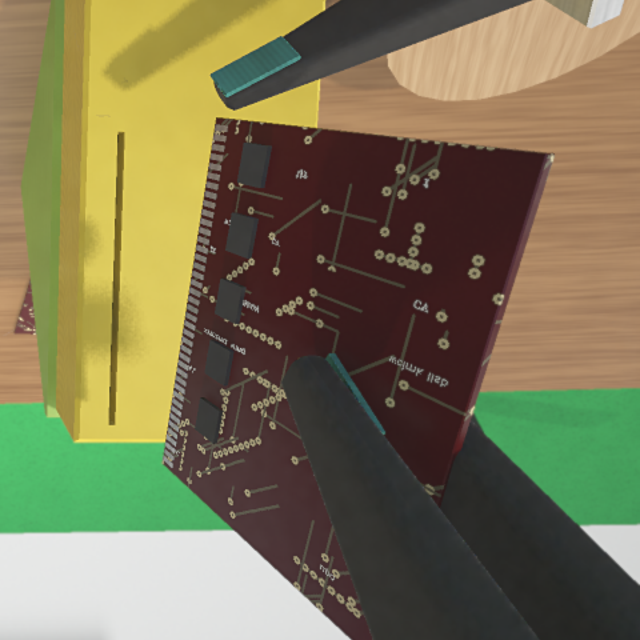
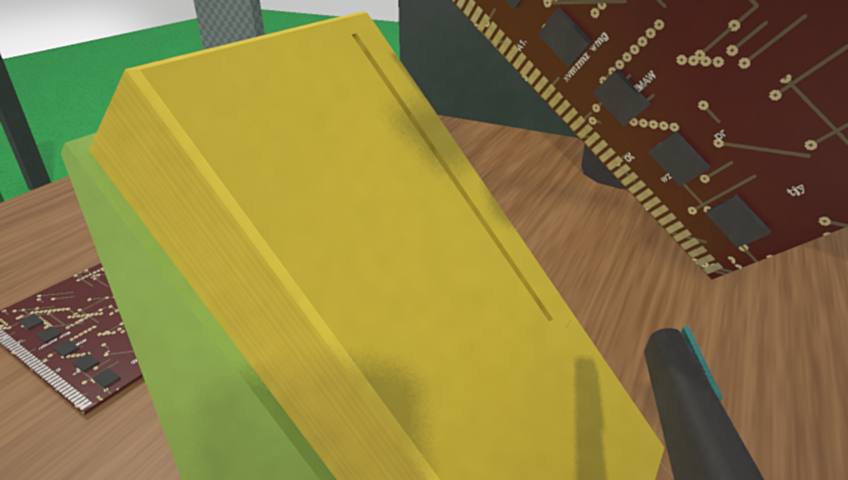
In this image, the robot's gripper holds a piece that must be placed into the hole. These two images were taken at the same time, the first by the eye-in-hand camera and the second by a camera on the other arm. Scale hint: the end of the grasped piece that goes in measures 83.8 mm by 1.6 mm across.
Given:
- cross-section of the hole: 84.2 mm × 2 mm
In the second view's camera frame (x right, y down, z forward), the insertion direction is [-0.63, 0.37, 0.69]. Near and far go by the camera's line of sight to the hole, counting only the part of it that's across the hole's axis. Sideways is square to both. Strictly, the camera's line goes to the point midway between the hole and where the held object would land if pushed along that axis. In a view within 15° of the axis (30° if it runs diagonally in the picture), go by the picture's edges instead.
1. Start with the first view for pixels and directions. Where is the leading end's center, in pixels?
(188, 304)
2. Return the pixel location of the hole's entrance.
(116, 282)
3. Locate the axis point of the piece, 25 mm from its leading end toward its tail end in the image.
(275, 350)
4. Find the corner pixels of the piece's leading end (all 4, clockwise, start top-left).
(213, 127), (220, 127), (167, 455), (162, 456)
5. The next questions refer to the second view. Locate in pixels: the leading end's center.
(559, 113)
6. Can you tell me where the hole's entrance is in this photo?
(455, 181)
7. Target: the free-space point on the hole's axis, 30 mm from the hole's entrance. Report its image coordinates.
(553, 116)
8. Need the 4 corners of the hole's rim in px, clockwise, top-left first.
(355, 40), (360, 38), (549, 313), (546, 318)
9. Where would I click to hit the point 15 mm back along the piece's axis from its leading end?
(608, 61)
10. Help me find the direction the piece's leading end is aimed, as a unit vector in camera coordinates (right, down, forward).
[-0.32, 0.36, 0.87]
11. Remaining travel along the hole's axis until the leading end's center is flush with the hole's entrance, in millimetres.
34.5 mm
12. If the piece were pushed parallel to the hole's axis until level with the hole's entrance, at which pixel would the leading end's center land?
(441, 191)
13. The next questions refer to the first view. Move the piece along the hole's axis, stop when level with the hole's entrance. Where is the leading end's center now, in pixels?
(139, 283)
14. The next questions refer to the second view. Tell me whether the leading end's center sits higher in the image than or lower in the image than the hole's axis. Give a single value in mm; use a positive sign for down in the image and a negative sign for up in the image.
0.0
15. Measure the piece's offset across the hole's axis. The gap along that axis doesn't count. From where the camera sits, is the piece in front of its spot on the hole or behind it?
in front
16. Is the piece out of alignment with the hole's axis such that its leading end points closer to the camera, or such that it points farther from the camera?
Farther
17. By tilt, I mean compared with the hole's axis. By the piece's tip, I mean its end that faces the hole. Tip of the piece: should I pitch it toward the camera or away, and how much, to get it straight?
Toward, 18°
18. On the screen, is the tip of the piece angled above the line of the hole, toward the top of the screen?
No
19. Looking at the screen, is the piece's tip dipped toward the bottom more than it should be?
Yes
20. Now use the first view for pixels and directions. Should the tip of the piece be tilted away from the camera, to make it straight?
Yes
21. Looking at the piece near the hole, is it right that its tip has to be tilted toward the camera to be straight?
No
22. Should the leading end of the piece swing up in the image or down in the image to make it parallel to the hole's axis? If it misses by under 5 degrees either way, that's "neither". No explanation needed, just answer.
neither
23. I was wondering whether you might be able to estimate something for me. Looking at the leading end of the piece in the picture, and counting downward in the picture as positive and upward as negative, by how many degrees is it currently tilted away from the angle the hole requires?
-3°
